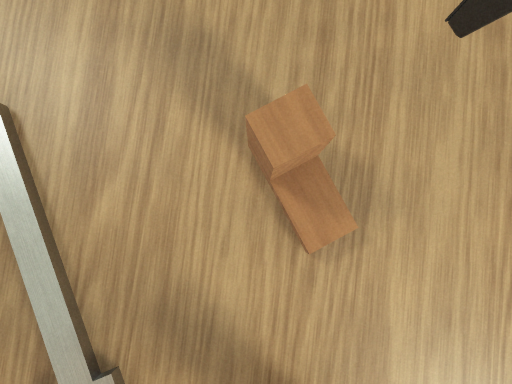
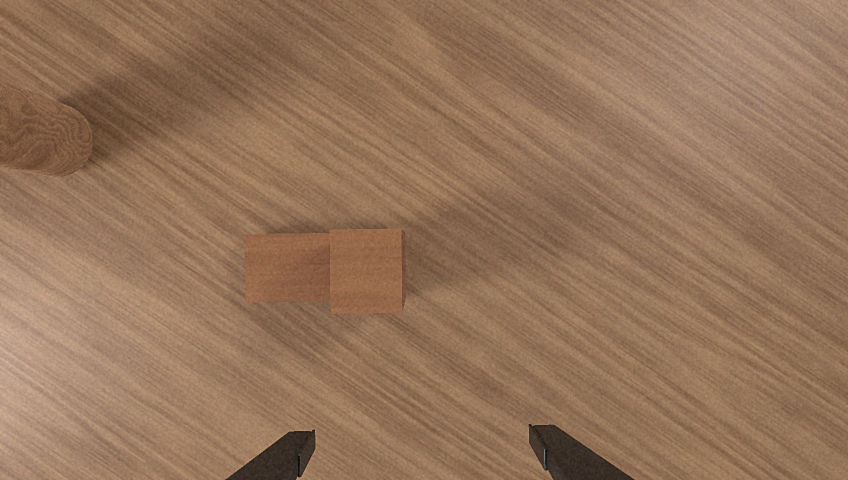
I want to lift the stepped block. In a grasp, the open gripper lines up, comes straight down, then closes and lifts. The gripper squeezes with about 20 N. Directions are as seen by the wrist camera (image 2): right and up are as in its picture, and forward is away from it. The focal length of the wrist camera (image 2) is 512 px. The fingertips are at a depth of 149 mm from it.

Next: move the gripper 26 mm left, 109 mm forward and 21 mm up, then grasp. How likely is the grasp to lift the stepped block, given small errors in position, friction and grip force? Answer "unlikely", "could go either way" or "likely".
unlikely
